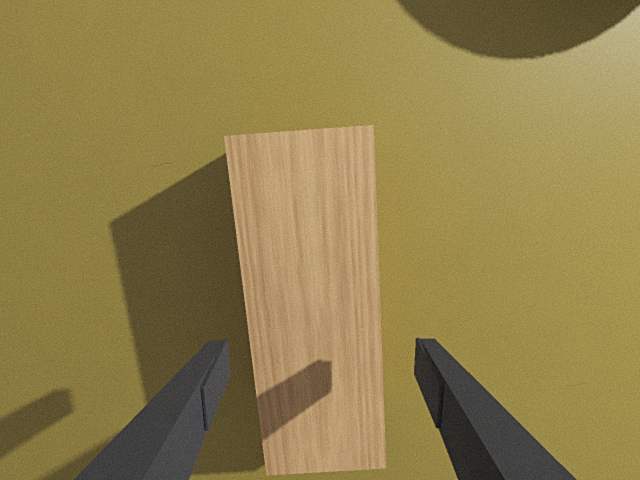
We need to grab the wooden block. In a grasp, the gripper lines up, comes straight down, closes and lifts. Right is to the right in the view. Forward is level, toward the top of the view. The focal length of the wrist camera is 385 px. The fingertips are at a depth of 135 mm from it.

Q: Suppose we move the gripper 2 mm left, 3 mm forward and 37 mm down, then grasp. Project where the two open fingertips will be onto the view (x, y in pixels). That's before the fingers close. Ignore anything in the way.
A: [243, 306] and [389, 305]

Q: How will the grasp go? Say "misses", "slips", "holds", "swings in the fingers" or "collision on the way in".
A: holds
